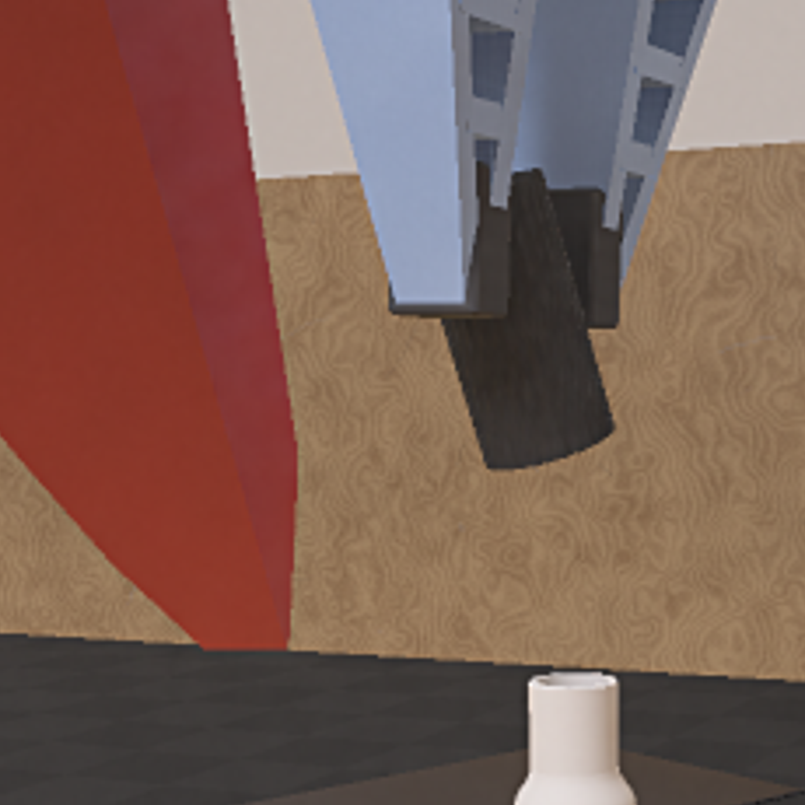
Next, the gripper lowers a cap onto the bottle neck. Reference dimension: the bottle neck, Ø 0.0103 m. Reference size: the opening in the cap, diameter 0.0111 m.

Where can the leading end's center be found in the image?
(550, 446)
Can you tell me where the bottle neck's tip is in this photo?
(572, 680)
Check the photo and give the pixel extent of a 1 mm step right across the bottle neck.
8.6
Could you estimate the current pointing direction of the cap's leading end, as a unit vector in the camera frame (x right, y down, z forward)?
[0.29, 0.90, 0.33]
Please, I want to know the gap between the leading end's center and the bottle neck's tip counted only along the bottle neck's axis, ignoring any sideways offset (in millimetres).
27 mm
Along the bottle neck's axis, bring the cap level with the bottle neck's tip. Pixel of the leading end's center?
(555, 681)
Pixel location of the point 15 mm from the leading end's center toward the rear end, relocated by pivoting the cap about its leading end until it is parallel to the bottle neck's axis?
(547, 311)
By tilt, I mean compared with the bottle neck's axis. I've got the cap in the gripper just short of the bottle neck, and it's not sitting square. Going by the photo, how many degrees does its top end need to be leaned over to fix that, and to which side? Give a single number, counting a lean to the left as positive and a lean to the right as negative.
-15°
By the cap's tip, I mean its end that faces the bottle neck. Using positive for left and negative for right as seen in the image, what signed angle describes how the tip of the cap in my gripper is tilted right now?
-15°
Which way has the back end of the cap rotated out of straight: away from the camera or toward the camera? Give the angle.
Toward the camera, 10°
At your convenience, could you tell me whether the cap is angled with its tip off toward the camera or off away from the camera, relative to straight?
Away
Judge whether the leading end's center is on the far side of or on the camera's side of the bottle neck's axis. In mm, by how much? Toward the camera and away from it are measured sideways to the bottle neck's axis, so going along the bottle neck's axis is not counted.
Can't tell exactly from this view: somewhere between 2 mm to the camera's side and 8 mm to the far side. A closer look or another angle would help.
